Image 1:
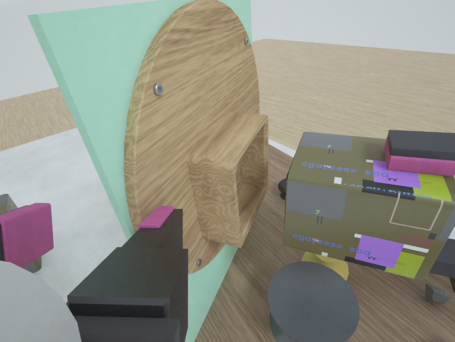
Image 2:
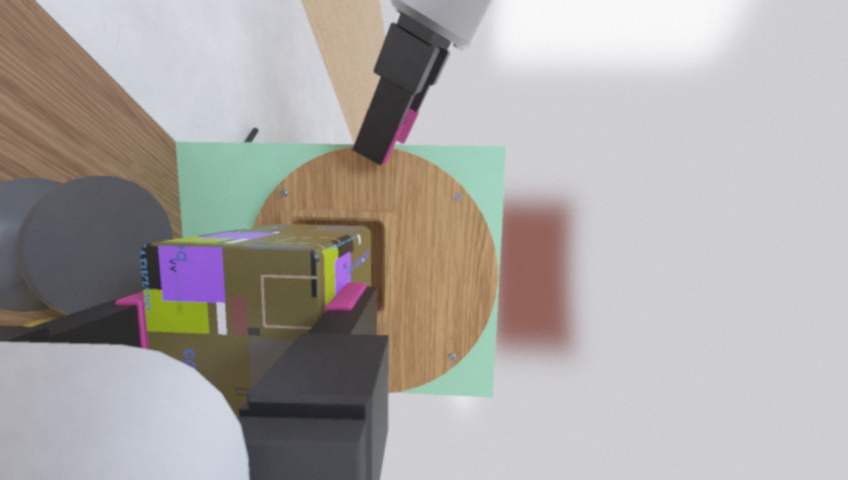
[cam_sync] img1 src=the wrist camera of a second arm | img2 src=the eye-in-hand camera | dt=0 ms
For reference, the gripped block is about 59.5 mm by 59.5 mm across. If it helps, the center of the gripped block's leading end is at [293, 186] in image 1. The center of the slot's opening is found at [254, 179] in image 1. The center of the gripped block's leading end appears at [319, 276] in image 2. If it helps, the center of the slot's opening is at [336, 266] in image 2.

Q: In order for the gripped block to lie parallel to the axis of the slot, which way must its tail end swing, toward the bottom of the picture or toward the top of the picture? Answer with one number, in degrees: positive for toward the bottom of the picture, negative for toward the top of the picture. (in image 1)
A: 0
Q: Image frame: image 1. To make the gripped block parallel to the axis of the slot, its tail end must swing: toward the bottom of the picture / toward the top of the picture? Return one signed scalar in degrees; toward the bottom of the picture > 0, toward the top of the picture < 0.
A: 0
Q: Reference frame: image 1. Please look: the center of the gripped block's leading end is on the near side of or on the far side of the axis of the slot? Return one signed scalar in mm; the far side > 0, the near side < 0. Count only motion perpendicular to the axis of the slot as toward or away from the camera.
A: 0
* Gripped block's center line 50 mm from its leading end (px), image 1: [375, 200]
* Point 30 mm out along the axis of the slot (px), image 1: [295, 186]
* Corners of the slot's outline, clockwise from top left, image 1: [266, 123], [266, 187], [242, 239], [236, 167]
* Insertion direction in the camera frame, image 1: [-0.92, -0.16, 0.37]
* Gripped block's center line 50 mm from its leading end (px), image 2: [275, 305]
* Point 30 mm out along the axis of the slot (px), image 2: [319, 277]
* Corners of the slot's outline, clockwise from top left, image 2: [289, 219], [382, 221], [381, 313], [292, 309]
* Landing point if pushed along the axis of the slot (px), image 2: [336, 266]
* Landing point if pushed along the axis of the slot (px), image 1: [254, 179]
